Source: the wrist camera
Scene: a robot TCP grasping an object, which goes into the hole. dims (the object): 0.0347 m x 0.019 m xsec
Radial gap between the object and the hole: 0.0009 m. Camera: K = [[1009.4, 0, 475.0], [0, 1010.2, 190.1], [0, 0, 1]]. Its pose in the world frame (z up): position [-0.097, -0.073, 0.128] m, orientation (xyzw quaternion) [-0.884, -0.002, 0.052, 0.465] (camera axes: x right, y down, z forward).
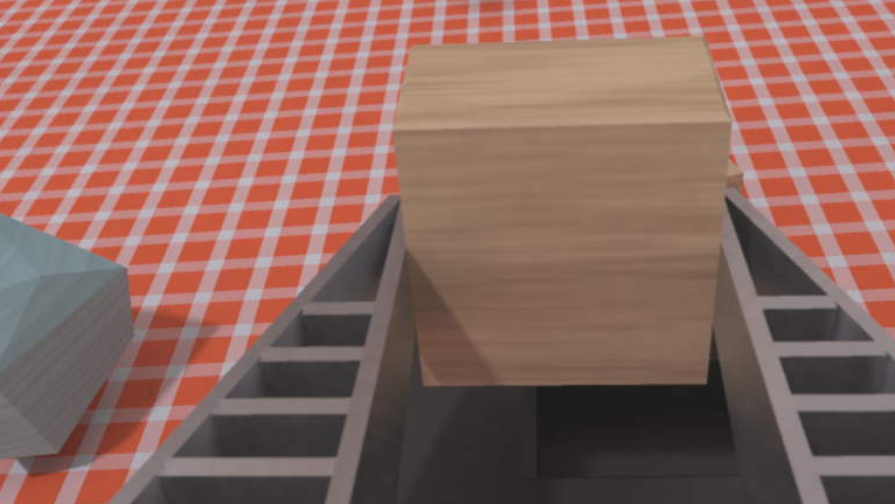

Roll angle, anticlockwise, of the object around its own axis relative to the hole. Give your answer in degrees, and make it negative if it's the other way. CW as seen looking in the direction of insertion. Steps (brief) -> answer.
Across its lower end, its midline runs from (434, 336) to (691, 334)
Matched to the hole, that would run from (434, 336) to (691, 334)
So it's rolled about 0°
Answer: 0

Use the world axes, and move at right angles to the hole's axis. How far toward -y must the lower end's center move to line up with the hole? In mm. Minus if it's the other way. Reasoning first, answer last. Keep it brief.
Move to the right ≈ 14.1 mm, along [1.00, -0.05, 0.00]
Move further from the camera ≈ 0.1 mm, along [0.05, 1.00, 0.00]
y: 14.1 × -0.05 + 0.1 × 1.0 = -0.6 mm
Answer: 0.6

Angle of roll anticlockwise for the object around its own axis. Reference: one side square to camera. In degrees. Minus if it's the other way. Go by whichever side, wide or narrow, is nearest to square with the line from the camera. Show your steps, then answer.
Across its lower end, its midline runs from (434, 336) to (691, 334)
Square to the camera, that would run from (434, 335) to (691, 335)
So it's rolled about 1° anticlockwise
Answer: 1

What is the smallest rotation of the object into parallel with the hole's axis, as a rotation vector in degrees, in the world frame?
[0, -2, 0]

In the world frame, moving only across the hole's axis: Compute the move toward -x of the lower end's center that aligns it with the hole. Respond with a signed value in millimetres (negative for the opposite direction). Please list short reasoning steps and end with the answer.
Move to the right ≈ 14.1 mm, along [1.00, -0.05, 0.00]
Move further from the camera ≈ 0.1 mm, along [0.05, 1.00, 0.00]
x: 14.1 × 1.0 + 0.1 × 0.05 = 14.1 mm
Answer: -14.1

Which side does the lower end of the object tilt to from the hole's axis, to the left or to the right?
Left

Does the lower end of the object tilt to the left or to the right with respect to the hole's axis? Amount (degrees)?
Left, 2 deg

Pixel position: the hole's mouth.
(668, 404)

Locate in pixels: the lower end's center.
(561, 335)

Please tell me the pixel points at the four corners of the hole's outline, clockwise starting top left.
(535, 355), (790, 348), (823, 462), (535, 467)

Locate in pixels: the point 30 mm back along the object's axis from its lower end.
(559, 140)

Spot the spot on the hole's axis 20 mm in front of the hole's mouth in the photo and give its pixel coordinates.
(671, 292)

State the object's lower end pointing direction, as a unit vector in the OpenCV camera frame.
[0.06, 0.82, 0.56]

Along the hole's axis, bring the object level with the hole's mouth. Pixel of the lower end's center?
(565, 404)

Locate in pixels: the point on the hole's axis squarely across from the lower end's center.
(670, 335)

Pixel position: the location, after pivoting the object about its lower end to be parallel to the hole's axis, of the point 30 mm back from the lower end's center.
(550, 140)

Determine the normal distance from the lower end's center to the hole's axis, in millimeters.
14.1 mm
